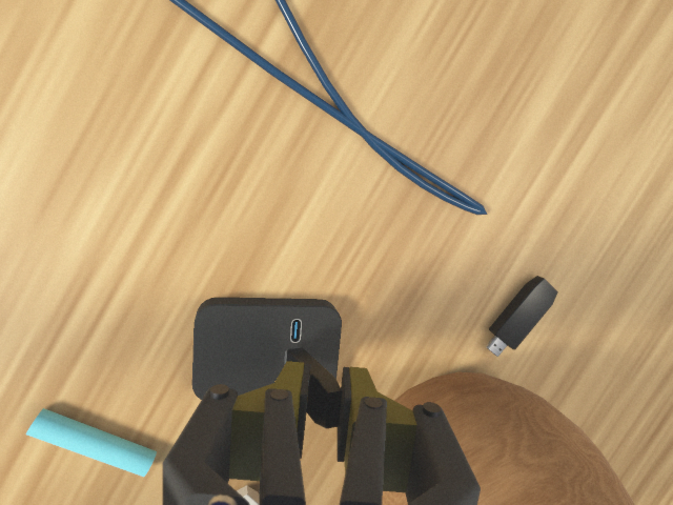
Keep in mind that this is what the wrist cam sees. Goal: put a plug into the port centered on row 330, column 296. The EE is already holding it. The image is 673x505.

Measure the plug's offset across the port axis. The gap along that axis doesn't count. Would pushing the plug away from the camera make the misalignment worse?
Yes

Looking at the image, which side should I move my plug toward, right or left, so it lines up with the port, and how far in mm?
Right, 6.2 mm

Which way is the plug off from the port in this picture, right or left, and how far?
Left, 6.2 mm

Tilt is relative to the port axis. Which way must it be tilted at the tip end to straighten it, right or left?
right

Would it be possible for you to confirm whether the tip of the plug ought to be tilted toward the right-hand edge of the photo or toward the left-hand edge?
It ought to be tilted toward the right-hand edge.

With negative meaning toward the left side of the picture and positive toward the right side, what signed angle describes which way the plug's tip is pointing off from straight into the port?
-14°
